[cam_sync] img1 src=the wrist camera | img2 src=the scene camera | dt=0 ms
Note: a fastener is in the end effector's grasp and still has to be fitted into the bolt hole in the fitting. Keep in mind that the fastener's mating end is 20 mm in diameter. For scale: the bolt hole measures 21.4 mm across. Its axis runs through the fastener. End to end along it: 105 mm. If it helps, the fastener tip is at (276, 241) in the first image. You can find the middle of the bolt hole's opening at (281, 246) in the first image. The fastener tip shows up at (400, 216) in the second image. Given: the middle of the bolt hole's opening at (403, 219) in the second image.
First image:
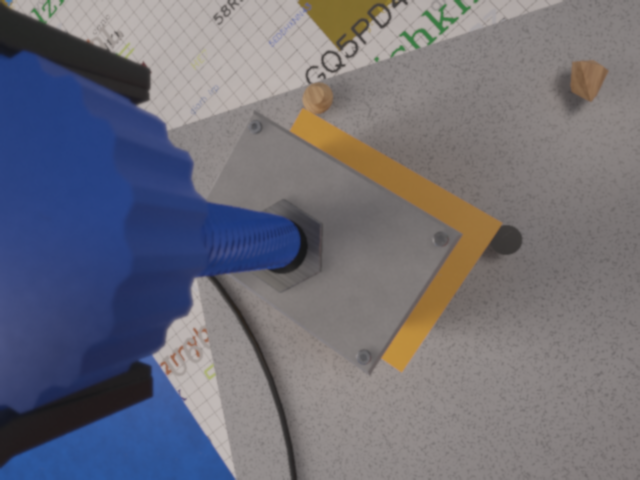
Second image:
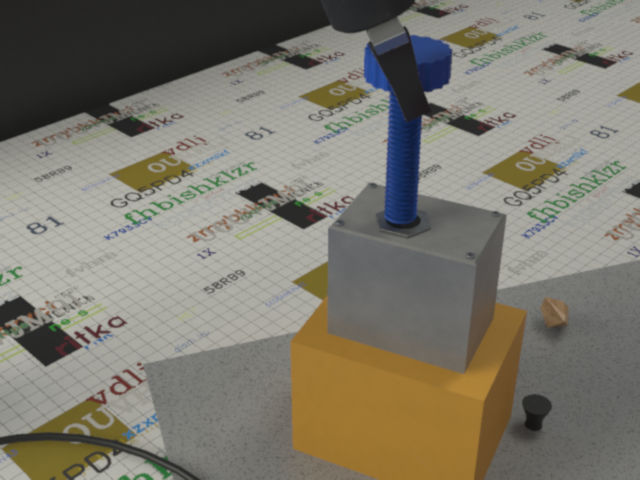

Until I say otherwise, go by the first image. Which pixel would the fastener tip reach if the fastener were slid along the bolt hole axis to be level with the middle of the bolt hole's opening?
(277, 241)

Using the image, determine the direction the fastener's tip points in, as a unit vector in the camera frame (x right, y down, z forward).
[0.25, 0.01, 0.97]

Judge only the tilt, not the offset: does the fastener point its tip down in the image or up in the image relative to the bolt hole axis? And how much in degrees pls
Down, 2°

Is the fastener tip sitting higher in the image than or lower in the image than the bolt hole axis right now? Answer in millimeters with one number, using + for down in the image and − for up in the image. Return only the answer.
-1.9

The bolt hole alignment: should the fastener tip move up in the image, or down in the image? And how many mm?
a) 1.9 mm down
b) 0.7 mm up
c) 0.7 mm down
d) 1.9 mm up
a

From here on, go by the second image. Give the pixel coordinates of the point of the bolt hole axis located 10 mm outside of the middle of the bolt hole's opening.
(403, 205)

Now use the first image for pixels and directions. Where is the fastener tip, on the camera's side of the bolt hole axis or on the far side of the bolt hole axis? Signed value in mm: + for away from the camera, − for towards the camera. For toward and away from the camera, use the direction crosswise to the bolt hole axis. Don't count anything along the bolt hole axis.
1.2

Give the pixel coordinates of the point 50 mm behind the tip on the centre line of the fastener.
(205, 239)

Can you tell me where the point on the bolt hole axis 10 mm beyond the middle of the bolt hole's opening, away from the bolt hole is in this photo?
(270, 246)

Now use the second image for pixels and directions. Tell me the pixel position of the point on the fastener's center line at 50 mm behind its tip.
(404, 141)

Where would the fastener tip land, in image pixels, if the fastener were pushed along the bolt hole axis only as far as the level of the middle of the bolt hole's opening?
(400, 218)
